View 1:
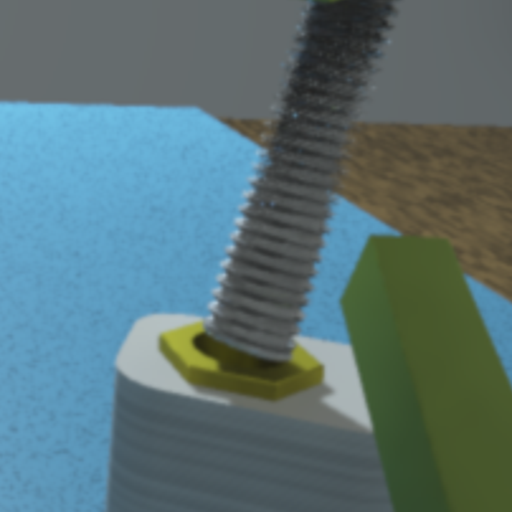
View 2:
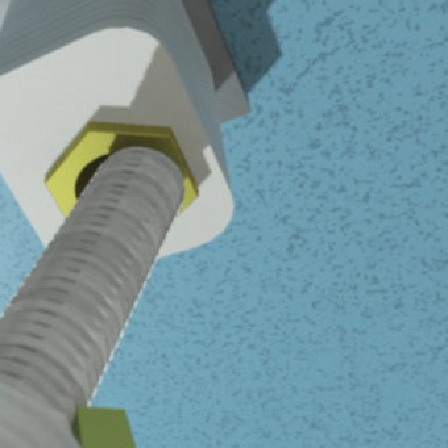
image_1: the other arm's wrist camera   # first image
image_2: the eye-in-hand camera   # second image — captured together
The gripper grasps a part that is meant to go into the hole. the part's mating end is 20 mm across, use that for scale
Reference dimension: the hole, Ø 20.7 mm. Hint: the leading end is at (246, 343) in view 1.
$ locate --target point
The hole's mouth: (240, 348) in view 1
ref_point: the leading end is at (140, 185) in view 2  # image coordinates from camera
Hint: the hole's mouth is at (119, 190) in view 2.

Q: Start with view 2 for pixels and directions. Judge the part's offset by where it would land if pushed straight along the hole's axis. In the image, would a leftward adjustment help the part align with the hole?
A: Yes
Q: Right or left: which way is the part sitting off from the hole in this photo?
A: right
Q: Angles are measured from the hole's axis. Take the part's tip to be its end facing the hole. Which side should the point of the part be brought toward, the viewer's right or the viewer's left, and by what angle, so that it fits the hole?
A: The viewer's left, 14.1°
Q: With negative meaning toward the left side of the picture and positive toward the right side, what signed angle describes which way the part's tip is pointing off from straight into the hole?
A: +14.1°
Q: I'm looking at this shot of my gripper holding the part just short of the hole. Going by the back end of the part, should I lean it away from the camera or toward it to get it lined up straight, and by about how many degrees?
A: Away from the camera, 5.9°
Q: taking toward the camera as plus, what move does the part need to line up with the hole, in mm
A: -3.6 mm
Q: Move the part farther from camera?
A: Yes
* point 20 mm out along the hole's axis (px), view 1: (247, 260)
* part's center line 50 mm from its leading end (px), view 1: (314, 120)
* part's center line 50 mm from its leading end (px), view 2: (70, 310)
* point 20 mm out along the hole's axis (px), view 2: (118, 241)
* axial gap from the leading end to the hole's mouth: 3.5 mm
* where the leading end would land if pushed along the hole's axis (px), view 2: (140, 176)
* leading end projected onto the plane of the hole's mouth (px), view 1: (244, 359)
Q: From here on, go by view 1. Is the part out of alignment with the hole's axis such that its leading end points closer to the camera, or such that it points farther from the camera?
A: closer
